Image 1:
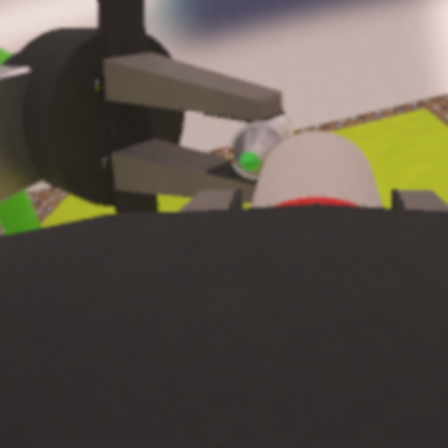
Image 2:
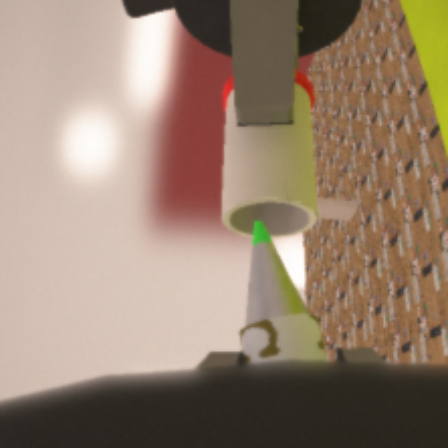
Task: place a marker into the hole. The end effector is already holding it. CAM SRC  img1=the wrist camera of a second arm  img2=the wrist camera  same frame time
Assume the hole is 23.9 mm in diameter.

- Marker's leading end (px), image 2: [258, 222]
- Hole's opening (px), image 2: [269, 220]
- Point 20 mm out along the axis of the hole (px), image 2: [270, 285]
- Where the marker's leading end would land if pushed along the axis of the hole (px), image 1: [242, 176]

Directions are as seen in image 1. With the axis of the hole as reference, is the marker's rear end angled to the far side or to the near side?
Far side
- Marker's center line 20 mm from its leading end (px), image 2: [273, 297]
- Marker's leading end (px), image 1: [246, 165]
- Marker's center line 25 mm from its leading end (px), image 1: [256, 152]

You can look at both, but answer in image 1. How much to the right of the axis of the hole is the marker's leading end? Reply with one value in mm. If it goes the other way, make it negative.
-18.6

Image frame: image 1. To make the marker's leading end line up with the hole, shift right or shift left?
Right
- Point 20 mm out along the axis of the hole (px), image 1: [316, 159]
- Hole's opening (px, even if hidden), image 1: [316, 185]
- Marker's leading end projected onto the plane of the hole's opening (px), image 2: [258, 190]
